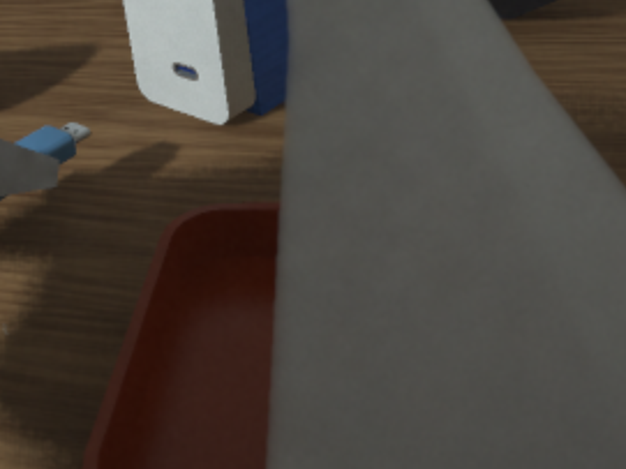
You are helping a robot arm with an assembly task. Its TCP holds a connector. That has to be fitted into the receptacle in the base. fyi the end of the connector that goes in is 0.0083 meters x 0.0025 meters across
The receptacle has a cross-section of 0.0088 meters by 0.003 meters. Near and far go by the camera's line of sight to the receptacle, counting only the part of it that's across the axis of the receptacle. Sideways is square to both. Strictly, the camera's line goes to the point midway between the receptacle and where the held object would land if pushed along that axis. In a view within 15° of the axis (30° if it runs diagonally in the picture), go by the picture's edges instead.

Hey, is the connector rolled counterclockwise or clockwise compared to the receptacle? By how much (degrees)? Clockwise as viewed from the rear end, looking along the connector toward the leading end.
Unclear from this view: somewhere between 8° clockwise and 24° counterclockwise. A closer look or another angle would help.

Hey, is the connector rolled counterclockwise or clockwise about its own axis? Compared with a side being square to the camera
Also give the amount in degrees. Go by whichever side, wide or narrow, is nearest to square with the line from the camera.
Unclear from this view: somewhere between 58° clockwise and 27° clockwise. I'd look again from closer, or from another side.

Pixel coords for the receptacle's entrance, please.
(185, 71)

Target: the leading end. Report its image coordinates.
(81, 128)

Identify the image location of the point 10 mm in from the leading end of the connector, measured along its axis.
(52, 145)

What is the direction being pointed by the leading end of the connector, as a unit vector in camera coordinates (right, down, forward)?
[0.72, -0.37, 0.59]

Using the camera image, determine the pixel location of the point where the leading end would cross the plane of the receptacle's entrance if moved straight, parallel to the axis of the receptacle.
(184, 68)
